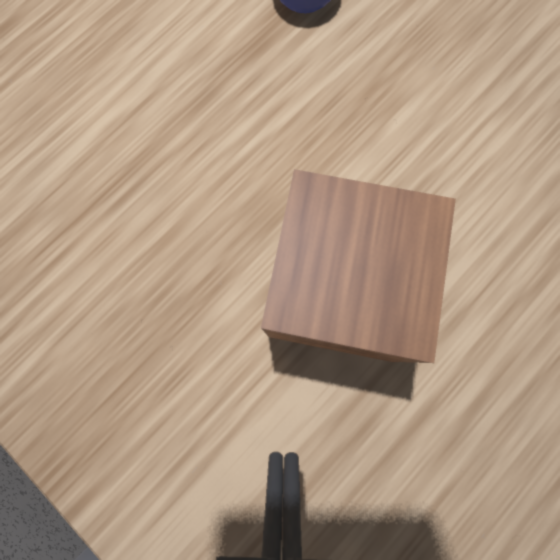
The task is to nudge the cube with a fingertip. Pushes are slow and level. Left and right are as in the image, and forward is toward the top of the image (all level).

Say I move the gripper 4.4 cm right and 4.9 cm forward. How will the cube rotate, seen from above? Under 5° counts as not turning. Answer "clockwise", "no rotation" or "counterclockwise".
counterclockwise
